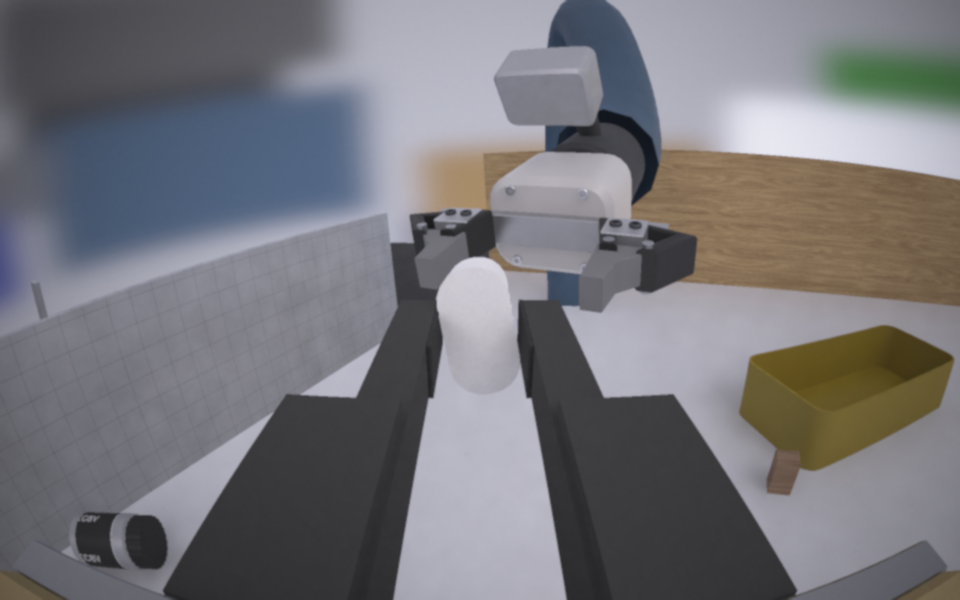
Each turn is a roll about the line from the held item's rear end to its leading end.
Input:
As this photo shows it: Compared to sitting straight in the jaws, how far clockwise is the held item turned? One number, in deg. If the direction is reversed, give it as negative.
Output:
-10

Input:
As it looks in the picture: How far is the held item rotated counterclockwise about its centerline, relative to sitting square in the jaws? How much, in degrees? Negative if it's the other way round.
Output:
10
